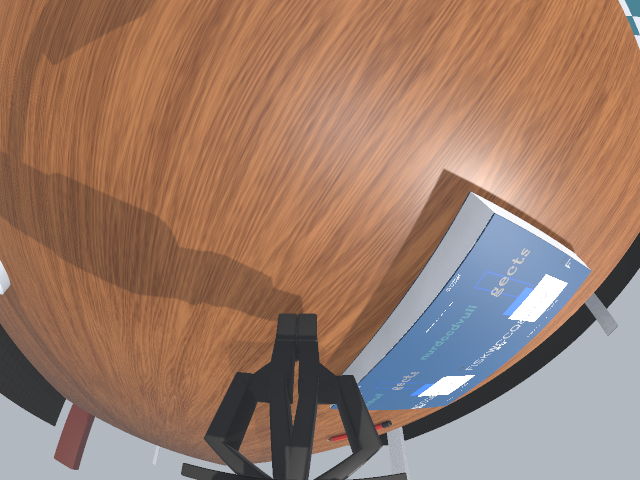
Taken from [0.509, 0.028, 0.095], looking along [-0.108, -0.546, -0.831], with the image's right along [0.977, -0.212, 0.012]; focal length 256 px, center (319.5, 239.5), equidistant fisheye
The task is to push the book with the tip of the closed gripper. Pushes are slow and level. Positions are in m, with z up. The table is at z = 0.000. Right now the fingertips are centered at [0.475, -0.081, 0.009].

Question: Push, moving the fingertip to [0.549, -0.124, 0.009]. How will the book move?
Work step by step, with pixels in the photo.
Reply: The push goes from [298, 325] to [424, 343].
In the photo, it goes mostly right.
The center of mass is at [459, 346].
The push's line passes through the center of mass.
Pushing right, through the center of mass, slides it with almost no turn.
Answer: It slides along with almost no turn.
